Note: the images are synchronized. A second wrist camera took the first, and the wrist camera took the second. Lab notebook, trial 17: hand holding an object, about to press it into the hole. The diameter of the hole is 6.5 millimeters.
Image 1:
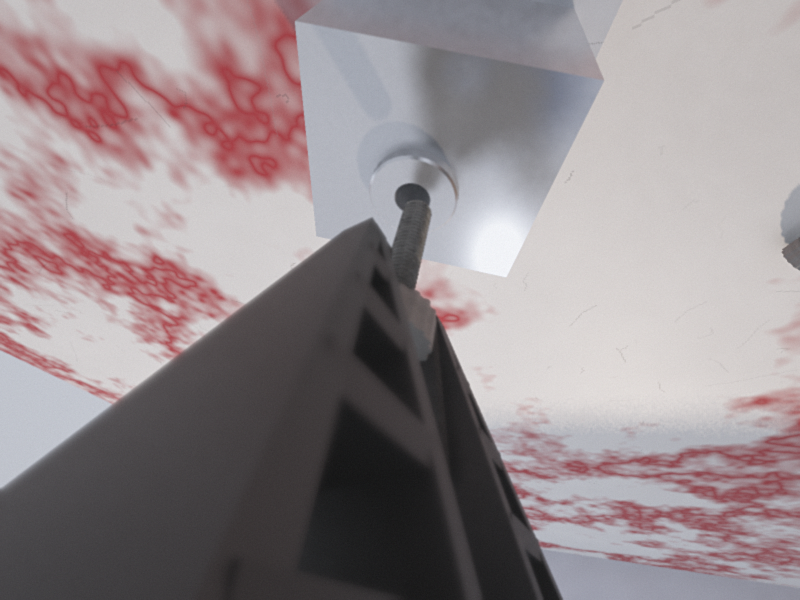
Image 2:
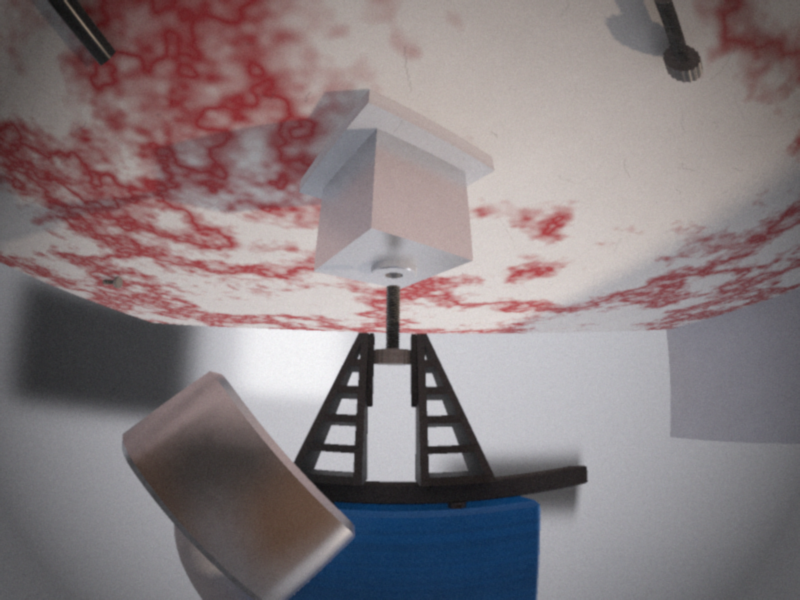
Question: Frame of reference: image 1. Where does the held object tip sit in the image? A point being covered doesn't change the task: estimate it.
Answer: [417, 211]

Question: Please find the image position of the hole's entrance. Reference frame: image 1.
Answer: [412, 199]

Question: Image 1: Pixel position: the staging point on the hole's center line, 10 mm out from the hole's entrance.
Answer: [401, 235]

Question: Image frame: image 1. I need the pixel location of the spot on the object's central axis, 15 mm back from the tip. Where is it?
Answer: [400, 276]

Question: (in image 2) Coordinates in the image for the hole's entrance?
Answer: [393, 275]

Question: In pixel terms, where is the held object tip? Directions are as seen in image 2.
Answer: [393, 286]

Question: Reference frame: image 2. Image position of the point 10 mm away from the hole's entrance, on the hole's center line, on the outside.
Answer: [393, 303]

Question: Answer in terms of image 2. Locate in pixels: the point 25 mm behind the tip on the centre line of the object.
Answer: [392, 360]

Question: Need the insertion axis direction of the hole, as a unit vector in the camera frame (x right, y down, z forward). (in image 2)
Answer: [0.01, -0.97, 0.25]

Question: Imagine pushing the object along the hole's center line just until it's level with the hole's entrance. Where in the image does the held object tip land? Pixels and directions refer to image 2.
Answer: [393, 273]

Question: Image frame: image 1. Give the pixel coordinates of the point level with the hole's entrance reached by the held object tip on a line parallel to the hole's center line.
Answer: [421, 195]

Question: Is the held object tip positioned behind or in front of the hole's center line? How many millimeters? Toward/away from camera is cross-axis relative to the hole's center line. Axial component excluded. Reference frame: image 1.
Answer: in front, 1 mm

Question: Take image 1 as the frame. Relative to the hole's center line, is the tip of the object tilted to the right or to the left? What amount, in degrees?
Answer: 0°

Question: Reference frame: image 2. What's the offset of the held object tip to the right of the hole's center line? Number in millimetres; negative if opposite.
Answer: 0
